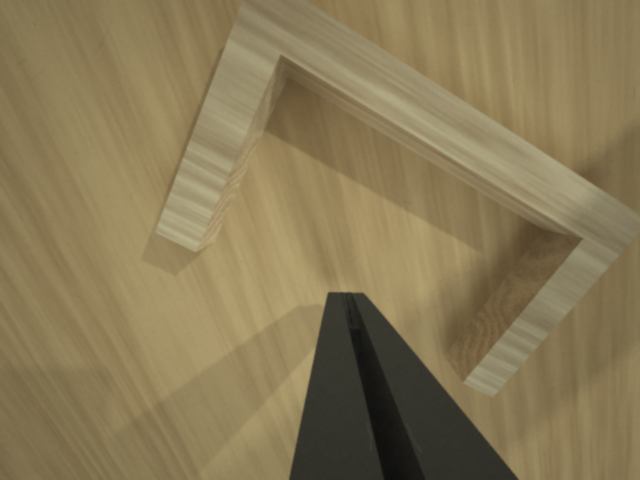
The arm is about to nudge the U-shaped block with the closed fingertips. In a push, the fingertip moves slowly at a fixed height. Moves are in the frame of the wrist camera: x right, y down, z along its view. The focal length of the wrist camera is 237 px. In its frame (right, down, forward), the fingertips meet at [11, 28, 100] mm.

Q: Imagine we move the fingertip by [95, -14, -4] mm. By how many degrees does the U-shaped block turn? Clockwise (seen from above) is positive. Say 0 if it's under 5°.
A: -11

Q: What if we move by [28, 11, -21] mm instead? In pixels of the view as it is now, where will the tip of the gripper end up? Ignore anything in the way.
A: [435, 355]
